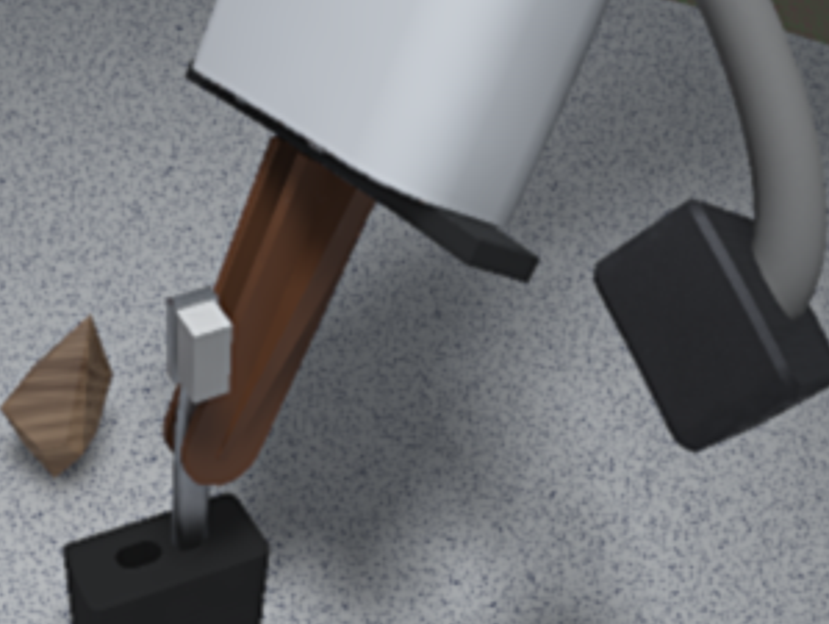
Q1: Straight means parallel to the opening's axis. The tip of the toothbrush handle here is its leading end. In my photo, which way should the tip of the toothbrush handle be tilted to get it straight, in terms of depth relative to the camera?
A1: Toward the camera
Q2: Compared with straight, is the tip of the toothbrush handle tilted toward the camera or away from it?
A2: The tip is tilted 6° away from the camera.
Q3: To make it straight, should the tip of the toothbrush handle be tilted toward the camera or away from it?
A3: The tip should be tilted 6° toward the camera.
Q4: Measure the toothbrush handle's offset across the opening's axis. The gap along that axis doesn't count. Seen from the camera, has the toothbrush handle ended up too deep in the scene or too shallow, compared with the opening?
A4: Too deep
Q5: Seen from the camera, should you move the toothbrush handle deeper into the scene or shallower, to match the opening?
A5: Shallower
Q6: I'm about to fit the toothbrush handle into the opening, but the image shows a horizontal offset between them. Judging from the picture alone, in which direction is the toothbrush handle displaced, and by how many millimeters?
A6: Right, 15.0 mm.
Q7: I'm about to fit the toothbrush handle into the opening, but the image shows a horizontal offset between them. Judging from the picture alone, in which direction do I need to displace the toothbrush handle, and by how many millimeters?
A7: Left, 15.0 mm.
